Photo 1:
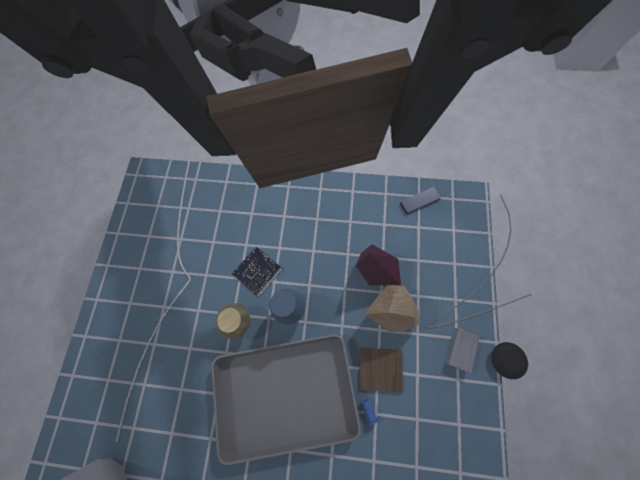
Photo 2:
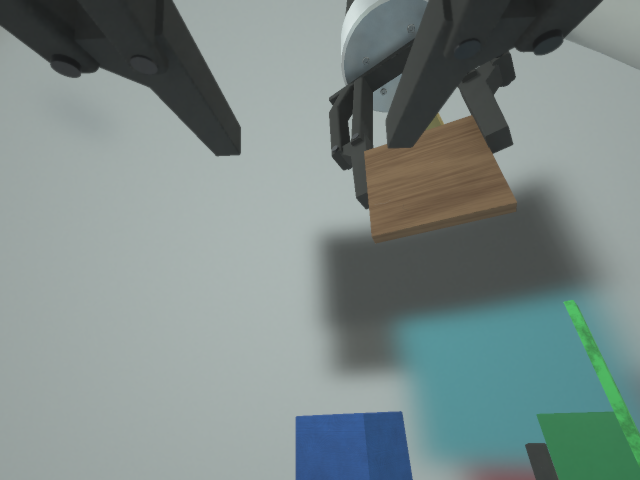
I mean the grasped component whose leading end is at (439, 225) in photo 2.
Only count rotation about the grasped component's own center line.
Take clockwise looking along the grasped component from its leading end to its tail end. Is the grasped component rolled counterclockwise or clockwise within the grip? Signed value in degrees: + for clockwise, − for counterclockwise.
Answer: 12
